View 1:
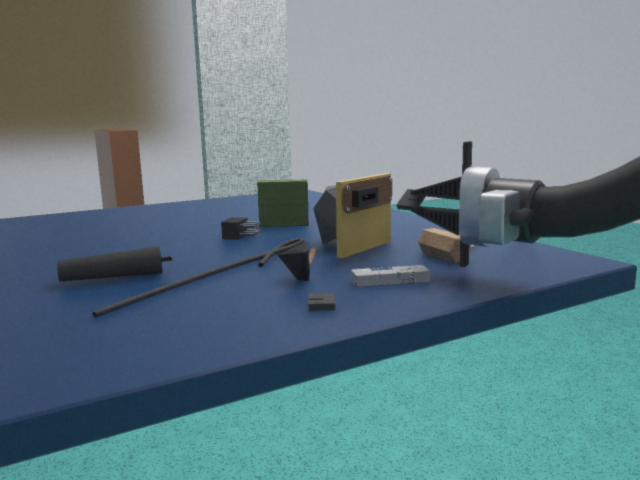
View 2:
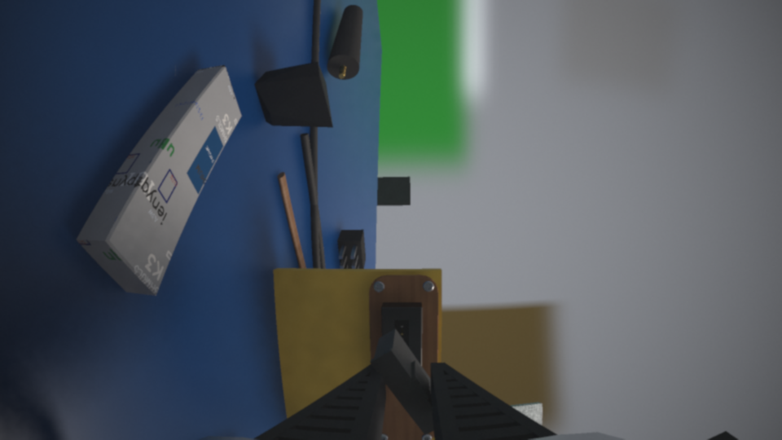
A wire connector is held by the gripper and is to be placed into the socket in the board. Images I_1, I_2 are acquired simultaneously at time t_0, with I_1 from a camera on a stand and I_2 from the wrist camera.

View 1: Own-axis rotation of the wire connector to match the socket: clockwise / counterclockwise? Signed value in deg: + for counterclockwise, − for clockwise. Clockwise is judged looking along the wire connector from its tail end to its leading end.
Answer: -32

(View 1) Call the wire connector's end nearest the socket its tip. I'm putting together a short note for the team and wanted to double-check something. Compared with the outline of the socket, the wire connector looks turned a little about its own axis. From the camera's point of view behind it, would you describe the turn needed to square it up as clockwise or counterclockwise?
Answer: Clockwise

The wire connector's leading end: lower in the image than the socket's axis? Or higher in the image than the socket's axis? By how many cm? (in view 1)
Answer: 0.14 cm higher

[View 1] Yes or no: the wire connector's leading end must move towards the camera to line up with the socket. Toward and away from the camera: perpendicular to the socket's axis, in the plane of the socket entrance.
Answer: No

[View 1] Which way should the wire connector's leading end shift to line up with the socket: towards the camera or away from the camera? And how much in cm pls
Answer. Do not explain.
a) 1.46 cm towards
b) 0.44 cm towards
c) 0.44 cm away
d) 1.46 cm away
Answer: d

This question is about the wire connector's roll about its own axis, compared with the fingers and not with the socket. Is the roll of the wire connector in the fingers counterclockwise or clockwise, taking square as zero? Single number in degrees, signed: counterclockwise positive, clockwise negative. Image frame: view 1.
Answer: 31
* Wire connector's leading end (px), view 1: [402, 198]
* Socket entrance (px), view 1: [369, 196]
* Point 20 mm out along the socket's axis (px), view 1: [382, 198]
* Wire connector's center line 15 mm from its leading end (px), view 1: [413, 199]
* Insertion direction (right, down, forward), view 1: [-0.77, -0.13, 0.63]
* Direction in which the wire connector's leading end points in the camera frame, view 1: [-0.76, -0.13, 0.63]
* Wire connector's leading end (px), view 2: [409, 364]
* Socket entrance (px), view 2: [402, 346]
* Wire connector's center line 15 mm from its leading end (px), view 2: [409, 382]
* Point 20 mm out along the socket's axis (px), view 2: [401, 361]
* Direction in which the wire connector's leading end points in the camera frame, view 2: [0.04, 0.01, 1.00]
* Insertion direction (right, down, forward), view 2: [0.04, 0.00, 1.00]
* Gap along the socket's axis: 5.59 cm
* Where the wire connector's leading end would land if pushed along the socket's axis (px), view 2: [409, 320]
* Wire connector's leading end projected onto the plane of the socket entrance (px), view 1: [362, 195]
